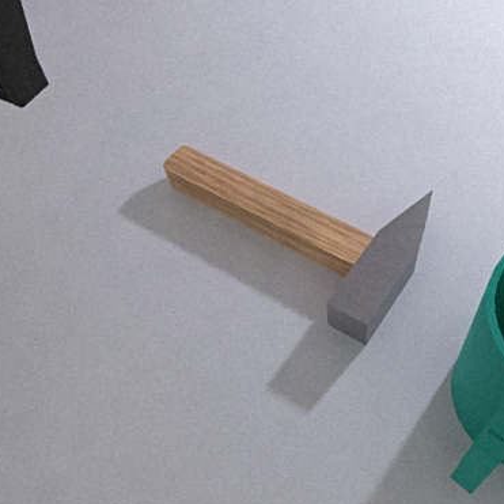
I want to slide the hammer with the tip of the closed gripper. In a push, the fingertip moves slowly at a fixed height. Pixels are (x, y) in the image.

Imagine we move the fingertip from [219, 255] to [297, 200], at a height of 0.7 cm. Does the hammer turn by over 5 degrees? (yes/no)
yes
